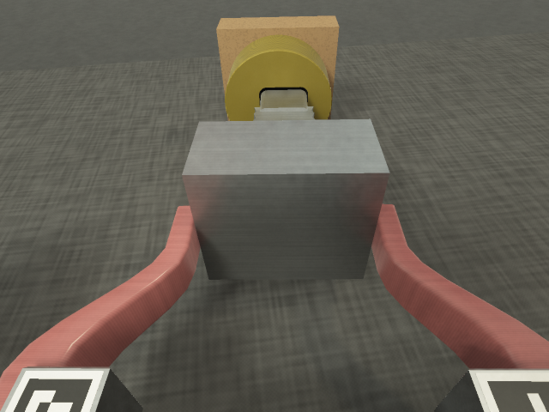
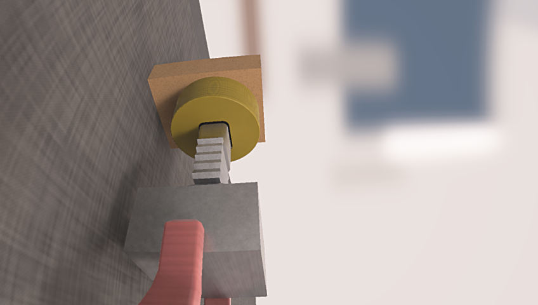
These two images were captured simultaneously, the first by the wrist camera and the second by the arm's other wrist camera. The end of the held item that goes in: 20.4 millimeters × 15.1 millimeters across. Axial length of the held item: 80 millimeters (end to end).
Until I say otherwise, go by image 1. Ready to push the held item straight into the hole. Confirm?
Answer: Yes. It's lined up and straight, so guide it straight in.

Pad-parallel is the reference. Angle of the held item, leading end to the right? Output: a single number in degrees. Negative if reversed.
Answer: 0

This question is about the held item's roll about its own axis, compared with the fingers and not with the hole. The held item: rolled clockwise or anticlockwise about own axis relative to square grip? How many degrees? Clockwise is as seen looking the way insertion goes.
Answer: 0 degrees

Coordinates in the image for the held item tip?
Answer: (283, 104)

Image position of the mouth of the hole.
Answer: (283, 104)

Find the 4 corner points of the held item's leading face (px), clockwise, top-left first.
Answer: (261, 90), (305, 89), (304, 118), (263, 119)

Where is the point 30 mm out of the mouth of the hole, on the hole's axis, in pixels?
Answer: (283, 140)

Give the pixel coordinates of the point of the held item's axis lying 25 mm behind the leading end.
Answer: (284, 134)

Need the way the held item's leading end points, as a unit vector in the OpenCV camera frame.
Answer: [0.01, -0.69, 0.73]

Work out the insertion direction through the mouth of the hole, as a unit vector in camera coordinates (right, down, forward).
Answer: [0.01, -0.69, 0.73]

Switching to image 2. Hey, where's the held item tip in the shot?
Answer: (215, 137)

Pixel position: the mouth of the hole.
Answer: (215, 136)

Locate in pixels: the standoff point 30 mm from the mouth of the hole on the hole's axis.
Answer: (212, 179)

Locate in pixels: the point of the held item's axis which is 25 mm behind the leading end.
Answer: (212, 172)

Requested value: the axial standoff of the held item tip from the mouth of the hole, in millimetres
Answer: 0.2

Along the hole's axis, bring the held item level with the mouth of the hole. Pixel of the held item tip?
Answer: (215, 136)

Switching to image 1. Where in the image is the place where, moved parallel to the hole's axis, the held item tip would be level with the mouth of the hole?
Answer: (283, 104)
